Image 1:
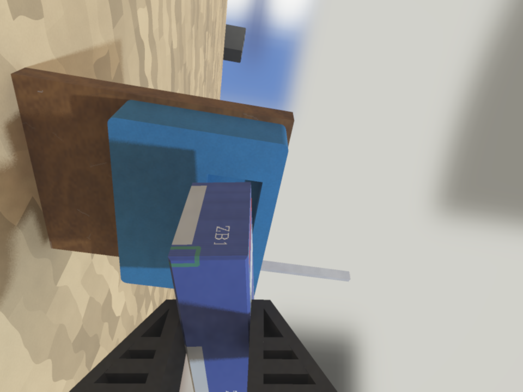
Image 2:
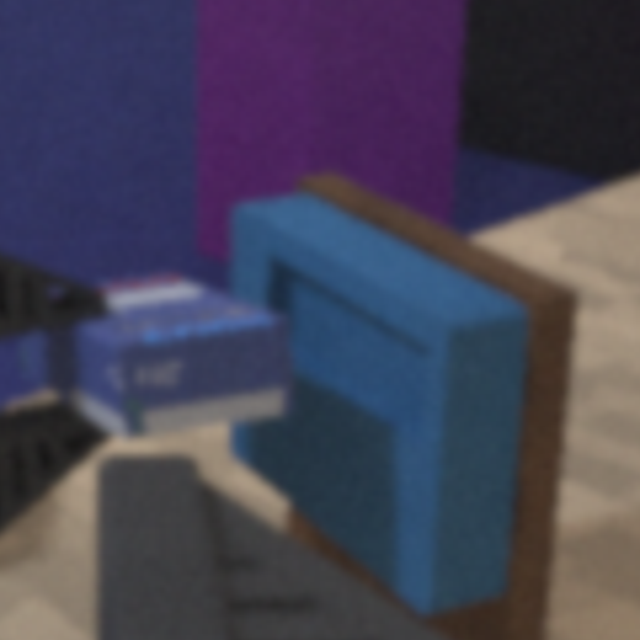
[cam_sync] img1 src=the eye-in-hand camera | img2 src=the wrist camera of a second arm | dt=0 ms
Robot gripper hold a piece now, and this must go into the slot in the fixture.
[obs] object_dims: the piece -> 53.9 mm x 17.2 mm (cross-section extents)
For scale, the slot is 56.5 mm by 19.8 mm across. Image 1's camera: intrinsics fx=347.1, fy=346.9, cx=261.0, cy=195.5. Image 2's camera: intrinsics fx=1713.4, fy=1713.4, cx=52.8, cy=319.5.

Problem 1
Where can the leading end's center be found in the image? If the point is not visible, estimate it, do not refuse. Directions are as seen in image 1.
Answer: (227, 251)

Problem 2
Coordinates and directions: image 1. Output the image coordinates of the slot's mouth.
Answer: (226, 238)

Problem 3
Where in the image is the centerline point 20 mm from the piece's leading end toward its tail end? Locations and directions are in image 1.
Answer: (222, 297)

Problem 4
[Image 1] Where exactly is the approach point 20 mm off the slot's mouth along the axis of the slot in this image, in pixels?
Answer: (220, 276)

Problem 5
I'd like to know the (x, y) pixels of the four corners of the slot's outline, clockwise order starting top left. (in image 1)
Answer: (206, 173), (262, 182), (241, 288), (196, 283)

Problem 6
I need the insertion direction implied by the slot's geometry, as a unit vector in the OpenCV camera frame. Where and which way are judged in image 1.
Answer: [0.01, -0.56, 0.83]

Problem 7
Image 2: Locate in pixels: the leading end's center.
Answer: (229, 338)

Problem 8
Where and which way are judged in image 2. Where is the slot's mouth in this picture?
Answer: (340, 344)

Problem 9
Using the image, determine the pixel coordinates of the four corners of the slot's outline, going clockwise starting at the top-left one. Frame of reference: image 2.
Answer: (268, 252), (428, 348), (422, 449), (266, 342)

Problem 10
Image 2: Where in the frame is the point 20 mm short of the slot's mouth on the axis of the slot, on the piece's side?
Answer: (249, 362)

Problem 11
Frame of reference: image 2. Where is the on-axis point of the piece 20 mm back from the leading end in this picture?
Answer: (134, 352)

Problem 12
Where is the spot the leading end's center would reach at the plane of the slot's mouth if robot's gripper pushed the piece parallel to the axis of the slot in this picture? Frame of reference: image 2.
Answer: (312, 322)

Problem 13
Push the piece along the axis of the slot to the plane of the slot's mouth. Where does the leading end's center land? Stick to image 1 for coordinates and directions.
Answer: (231, 218)

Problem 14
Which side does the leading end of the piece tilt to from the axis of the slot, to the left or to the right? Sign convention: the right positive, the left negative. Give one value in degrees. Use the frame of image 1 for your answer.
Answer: -0.6

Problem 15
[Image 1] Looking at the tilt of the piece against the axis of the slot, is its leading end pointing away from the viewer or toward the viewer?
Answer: away

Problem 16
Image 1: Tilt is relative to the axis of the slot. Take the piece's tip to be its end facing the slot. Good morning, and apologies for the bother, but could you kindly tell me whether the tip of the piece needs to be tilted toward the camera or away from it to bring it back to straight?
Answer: Toward

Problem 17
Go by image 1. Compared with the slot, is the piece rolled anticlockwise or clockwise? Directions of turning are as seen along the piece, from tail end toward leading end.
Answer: anticlockwise

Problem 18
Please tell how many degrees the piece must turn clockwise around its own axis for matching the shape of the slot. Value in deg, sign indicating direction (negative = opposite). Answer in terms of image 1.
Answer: 10.0

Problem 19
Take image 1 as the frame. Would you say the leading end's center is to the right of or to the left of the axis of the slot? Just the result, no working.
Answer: right

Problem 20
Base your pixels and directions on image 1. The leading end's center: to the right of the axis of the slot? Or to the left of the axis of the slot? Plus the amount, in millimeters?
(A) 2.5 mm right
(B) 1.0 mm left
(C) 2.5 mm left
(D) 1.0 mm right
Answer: D

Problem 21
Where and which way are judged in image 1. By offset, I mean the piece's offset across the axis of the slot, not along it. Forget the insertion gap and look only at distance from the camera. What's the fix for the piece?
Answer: Move it away from the camera.

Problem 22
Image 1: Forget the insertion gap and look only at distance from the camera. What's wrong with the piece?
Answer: Too close to the camera.

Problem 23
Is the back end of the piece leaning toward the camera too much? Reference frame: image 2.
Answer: No

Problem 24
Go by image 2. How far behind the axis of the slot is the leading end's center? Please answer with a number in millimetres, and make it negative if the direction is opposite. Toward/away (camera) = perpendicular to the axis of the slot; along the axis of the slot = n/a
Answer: 9.0

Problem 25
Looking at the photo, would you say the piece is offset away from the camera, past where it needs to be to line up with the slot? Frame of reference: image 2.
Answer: Yes
